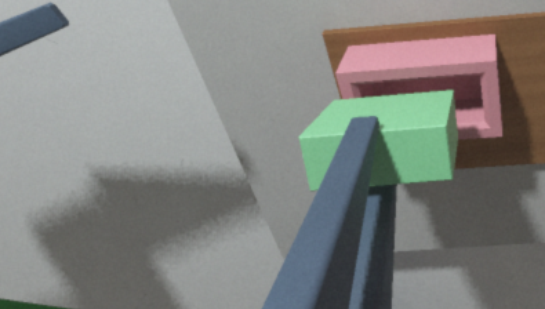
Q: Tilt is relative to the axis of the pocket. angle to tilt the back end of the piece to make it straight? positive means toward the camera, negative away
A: -15.1°
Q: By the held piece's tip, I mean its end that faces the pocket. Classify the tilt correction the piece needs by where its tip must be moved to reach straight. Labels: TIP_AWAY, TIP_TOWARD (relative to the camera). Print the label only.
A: TIP_TOWARD
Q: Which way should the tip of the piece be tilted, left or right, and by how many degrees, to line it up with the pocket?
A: Left, 3.8 degrees
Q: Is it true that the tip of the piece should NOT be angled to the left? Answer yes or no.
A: no
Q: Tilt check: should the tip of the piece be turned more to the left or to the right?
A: left
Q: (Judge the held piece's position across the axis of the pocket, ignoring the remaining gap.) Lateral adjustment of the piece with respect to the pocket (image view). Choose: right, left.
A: Right
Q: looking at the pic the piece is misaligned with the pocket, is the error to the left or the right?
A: to the left
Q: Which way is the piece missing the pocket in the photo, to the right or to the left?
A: It's missing it to the left.
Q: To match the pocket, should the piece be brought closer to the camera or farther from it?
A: Farther
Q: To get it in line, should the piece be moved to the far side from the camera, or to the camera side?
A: To the far side from the camera, 1 mm.
